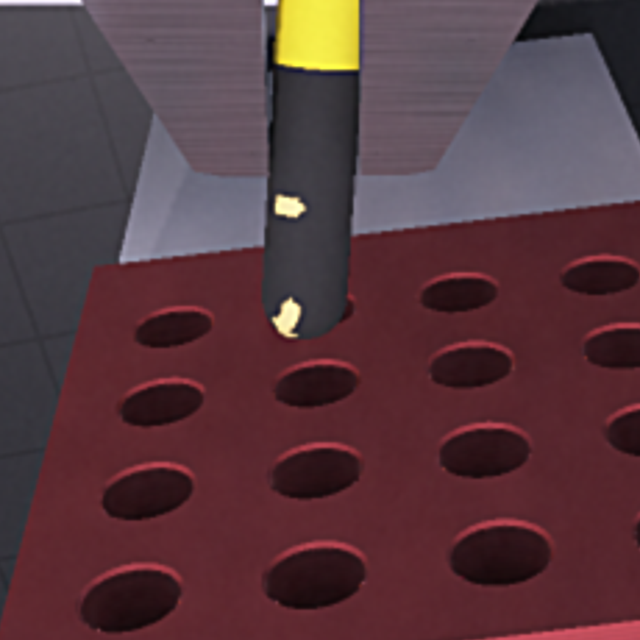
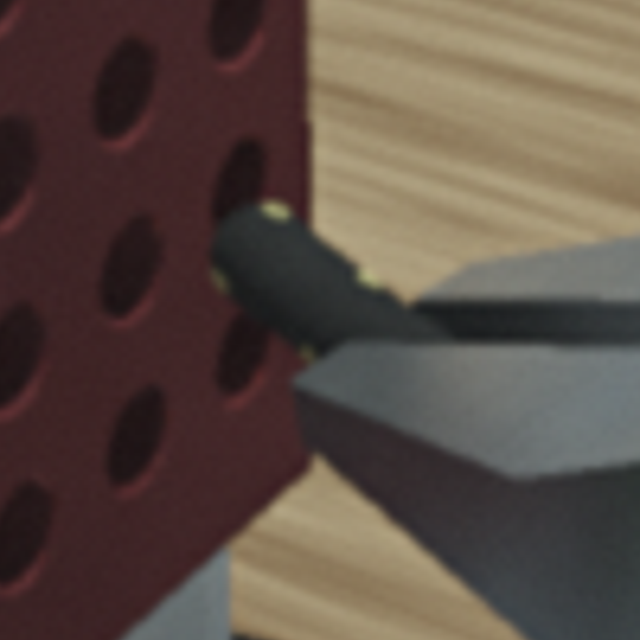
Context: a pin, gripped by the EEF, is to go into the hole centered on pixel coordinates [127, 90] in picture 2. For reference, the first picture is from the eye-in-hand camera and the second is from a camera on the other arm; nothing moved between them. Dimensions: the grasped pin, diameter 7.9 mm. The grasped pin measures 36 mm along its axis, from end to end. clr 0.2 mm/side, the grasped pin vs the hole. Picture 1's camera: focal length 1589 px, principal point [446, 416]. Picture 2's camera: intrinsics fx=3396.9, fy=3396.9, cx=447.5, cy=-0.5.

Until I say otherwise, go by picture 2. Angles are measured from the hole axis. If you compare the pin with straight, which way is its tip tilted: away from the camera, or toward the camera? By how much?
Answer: Away from the camera, 2 degrees
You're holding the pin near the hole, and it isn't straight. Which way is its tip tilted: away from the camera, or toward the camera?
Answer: away
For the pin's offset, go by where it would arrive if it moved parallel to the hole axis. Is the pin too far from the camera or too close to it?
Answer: Too far from the camera, by 5.1 mm.
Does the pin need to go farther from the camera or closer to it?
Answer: Closer to the camera, by 5.1 mm.
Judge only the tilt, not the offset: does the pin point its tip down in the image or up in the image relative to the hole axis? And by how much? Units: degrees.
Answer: up, 19°
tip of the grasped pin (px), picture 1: [301, 337]
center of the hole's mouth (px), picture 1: [315, 469]
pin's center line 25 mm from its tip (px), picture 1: [318, 63]
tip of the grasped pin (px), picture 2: [226, 229]
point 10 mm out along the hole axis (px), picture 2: [240, 121]
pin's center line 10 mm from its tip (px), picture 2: [320, 302]
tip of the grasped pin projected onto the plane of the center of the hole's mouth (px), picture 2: [131, 201]
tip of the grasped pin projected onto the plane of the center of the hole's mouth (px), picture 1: [315, 414]
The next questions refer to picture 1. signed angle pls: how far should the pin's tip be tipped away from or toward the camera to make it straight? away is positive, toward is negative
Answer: +14°
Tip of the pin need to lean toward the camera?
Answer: No
